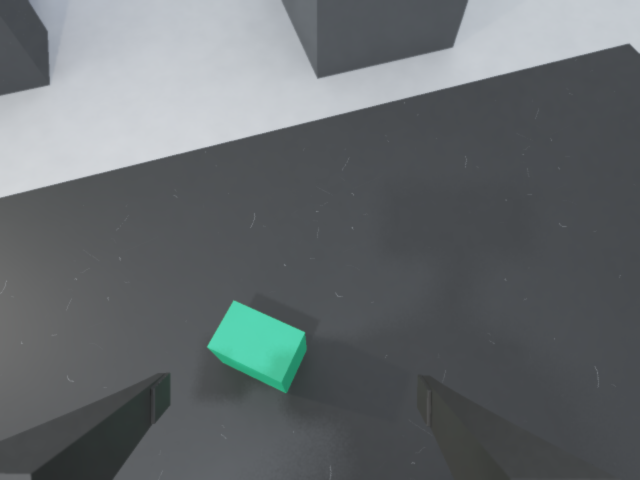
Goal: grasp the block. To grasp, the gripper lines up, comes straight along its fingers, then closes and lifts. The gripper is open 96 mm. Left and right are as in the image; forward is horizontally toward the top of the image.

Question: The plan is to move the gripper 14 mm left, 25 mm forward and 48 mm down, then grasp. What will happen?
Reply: It's held firmly, and lifts cleanly.

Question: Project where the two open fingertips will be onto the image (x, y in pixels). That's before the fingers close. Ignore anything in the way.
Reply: (180, 352) and (365, 354)

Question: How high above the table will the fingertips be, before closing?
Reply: 26 mm
